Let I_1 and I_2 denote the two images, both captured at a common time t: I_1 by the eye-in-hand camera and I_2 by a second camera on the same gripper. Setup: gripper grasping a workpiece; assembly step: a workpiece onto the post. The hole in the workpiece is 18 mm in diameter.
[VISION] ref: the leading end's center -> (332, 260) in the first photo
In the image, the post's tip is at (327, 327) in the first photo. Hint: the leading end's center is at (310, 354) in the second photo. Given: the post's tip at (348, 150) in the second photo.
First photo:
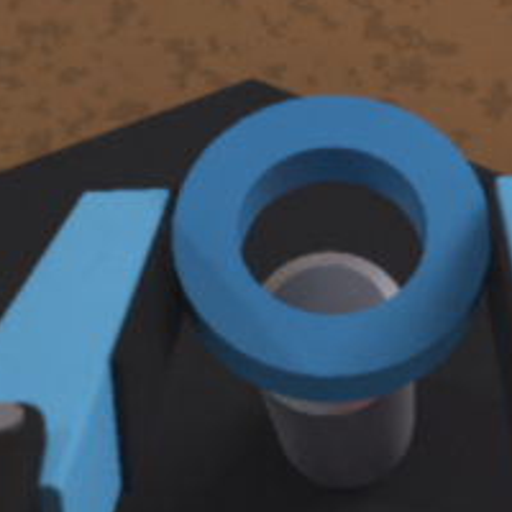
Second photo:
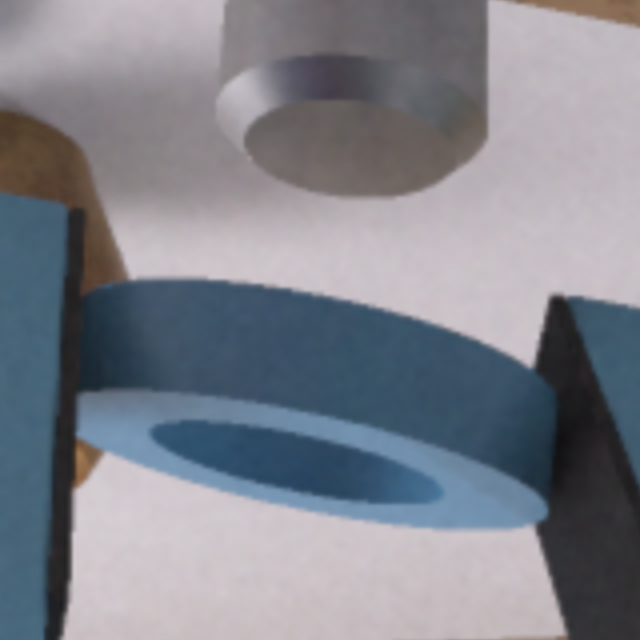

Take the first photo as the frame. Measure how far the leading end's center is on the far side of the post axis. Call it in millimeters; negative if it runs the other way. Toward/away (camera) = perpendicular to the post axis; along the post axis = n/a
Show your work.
The first photo: leading end at (332, 260), post at (327, 327)
The second photo: leading end at (310, 354), post at (348, 150)
Let g be the gap along the axis, d the offset away from the first photo's camera, and s the offset to the right in the first photo
s ≈ 1.6 mm
In the first photo it looks 6.2 mm out along the axis: 0.27 g + 0.96 d - 0.02 s = 6.2
In the second photo it looks 12.5 mm out along the axis: 0.89 g + 0.45 d - 0.02 s = 12.5
Solving: g = 12.6 mm, d = 3.0 mm
So: +3.0
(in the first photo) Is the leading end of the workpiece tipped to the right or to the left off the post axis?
Left
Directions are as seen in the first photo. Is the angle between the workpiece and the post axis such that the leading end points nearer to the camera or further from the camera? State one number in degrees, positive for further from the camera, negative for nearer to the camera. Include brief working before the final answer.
If it were straight, the workpiece would be seen about 18° from end-on
It's seen about 27° from end-on
Its rear end leans 27 - 18 = 9° further from the camera, so its leading end points nearer to the camera
So: -9
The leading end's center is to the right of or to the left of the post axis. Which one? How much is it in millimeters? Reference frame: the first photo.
Right, 1.6 mm
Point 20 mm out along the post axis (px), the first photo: (316, 269)
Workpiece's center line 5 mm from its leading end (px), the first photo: (332, 236)
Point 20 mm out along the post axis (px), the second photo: (333, 461)
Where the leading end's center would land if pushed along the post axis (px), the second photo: (321, 169)
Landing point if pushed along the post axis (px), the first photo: (338, 296)
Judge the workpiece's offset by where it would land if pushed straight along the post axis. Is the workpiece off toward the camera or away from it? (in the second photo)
away
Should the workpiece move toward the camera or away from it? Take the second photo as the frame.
toward
